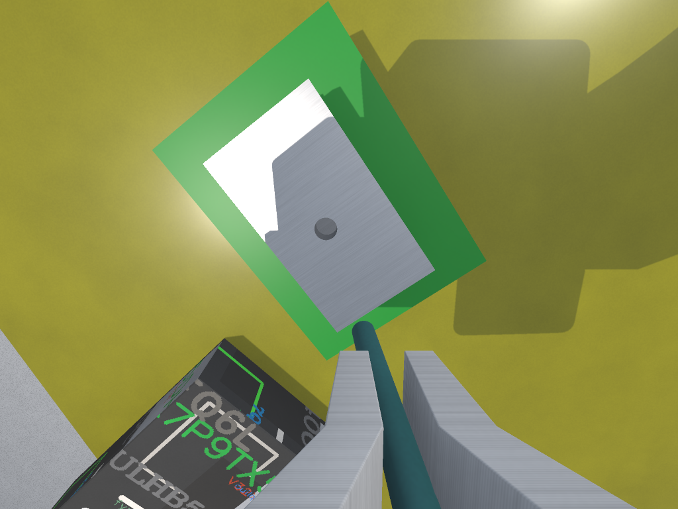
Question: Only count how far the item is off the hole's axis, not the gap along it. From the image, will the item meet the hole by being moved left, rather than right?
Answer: Yes
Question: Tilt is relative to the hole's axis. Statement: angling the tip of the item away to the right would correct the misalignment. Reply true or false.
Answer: true
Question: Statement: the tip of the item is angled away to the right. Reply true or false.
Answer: false
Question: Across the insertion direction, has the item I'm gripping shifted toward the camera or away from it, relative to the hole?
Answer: It has shifted away from the camera.
